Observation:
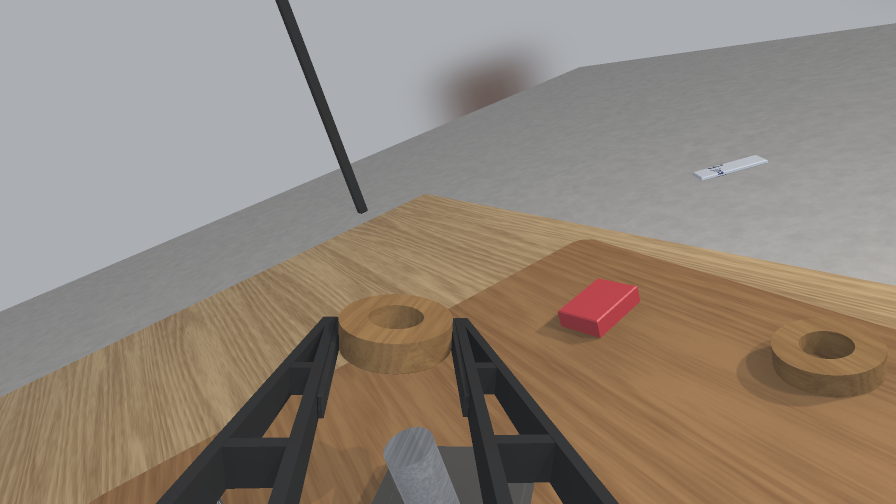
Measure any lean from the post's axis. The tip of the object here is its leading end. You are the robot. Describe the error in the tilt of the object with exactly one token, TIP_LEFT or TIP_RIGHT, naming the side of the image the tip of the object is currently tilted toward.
TIP_LEFT
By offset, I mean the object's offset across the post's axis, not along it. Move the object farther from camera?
No
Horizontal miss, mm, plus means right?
7.8 mm
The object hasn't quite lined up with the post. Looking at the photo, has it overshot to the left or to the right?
It has overshot to the right.
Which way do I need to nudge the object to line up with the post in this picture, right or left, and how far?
Left, 7.8 mm
